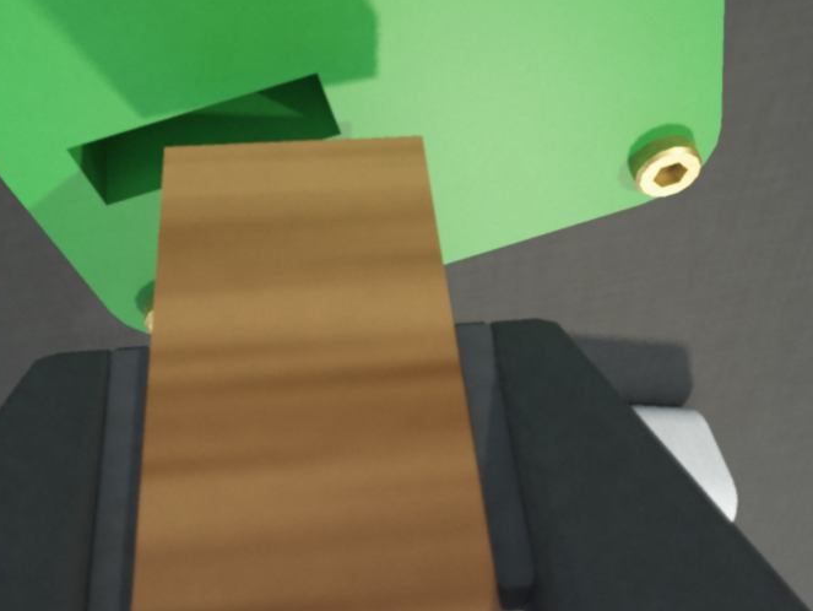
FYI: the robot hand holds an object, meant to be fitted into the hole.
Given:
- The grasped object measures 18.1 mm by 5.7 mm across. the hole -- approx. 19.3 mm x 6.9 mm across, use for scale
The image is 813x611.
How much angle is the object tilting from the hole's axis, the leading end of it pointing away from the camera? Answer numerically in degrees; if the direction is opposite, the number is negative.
-1
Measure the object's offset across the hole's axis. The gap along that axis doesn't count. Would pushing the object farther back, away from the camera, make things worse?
No
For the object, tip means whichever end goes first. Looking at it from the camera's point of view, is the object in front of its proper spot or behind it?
front
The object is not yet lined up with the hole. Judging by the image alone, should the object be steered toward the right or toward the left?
Toward the left
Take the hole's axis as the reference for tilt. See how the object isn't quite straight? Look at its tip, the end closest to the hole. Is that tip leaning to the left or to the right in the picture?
Right
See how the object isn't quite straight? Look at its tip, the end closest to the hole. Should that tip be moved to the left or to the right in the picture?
Left
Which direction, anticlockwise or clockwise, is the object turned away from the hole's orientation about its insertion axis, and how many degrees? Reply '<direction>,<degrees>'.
clockwise,15
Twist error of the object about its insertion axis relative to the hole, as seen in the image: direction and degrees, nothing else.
clockwise 15°
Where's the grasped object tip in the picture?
(296, 164)
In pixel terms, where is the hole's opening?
(208, 141)
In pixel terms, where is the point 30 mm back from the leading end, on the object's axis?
(316, 579)
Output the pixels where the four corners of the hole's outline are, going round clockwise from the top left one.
(65, 149), (317, 72), (341, 134), (106, 205)
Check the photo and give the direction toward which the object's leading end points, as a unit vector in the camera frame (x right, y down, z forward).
[-0.13, -0.73, 0.67]
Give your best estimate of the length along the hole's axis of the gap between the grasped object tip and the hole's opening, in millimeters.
4.9 mm
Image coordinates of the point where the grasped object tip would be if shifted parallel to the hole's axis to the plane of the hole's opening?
(288, 118)
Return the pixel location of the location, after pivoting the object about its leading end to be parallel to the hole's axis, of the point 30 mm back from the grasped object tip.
(368, 567)
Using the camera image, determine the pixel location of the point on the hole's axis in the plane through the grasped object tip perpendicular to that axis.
(213, 188)
